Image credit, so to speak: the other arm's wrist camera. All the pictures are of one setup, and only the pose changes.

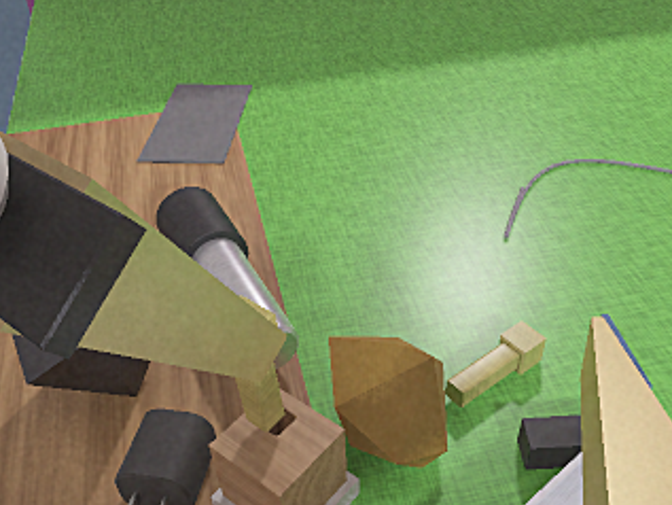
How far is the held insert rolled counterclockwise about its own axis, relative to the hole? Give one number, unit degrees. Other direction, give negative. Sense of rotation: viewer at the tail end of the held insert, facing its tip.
0
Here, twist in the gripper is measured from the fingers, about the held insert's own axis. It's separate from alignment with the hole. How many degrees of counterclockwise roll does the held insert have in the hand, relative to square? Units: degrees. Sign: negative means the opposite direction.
0
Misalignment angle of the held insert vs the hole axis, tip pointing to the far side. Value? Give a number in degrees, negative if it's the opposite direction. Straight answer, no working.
1
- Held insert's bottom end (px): (265, 415)

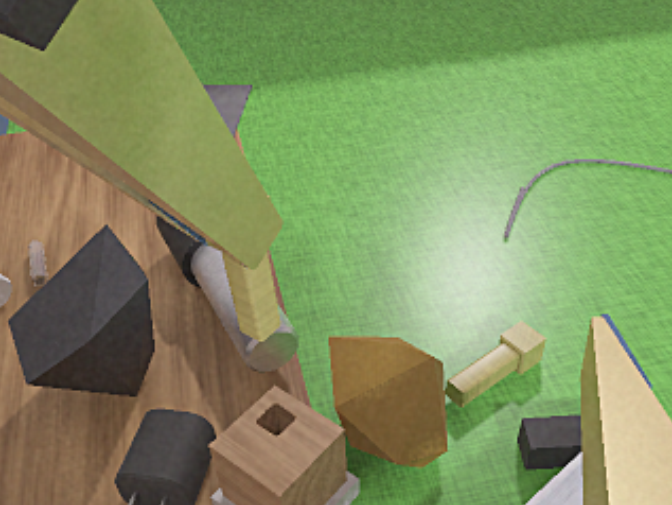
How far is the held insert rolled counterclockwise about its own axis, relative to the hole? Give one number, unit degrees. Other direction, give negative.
0
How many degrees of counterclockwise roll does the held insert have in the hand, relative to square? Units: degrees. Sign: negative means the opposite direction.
0
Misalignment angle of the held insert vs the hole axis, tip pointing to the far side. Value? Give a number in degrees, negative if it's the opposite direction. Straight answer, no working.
-2
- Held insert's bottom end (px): (260, 327)

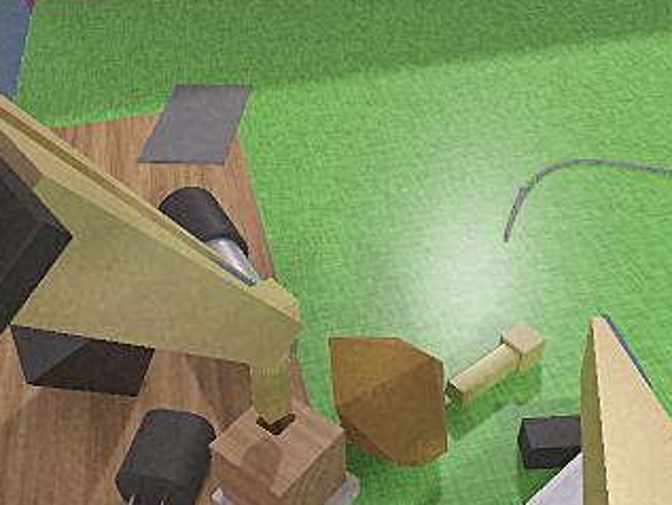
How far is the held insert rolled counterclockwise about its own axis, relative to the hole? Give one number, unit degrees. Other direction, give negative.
-12
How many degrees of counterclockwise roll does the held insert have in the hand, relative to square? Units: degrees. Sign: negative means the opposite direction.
-1
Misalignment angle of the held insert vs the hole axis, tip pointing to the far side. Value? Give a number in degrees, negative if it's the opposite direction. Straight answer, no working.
-3
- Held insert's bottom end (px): (272, 408)
